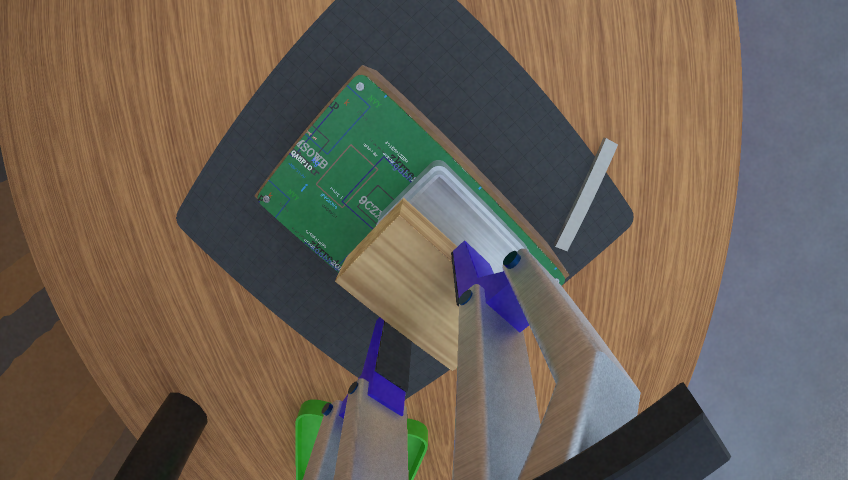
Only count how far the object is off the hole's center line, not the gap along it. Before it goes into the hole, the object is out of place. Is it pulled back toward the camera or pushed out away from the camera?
Pulled back
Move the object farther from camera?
Yes
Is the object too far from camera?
No
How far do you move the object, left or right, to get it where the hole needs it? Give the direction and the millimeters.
13.2 mm right
